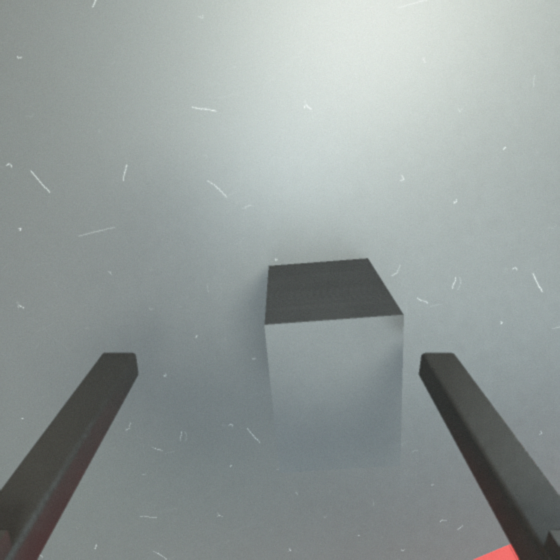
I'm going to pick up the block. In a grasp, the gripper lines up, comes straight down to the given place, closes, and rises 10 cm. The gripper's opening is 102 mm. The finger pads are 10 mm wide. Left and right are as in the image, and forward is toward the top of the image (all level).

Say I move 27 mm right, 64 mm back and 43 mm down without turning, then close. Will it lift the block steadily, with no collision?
Yes

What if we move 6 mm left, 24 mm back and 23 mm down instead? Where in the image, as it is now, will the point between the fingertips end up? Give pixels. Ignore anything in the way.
[264, 381]

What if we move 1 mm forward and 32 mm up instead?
[278, 415]

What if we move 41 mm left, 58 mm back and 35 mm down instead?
[194, 428]

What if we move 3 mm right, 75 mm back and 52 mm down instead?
[283, 430]

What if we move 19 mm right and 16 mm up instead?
[335, 387]

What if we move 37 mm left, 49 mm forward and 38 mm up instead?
[125, 269]
